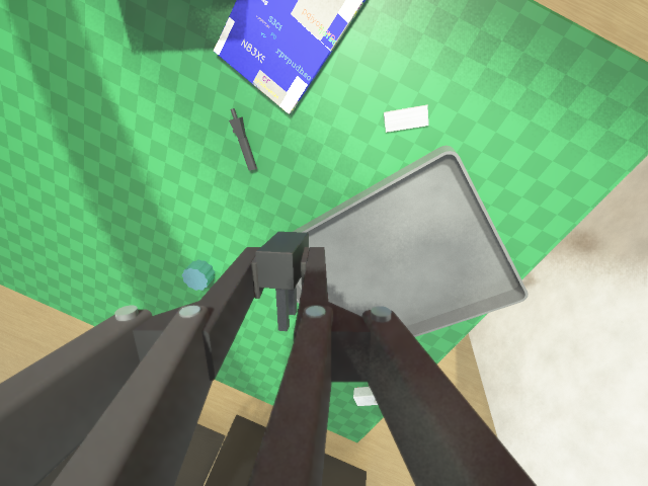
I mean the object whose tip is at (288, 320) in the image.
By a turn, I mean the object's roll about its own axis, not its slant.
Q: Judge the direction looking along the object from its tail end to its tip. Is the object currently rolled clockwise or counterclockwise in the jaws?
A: Clockwise
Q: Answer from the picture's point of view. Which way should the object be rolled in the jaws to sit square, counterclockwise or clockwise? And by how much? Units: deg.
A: Counterclockwise, 9 degrees
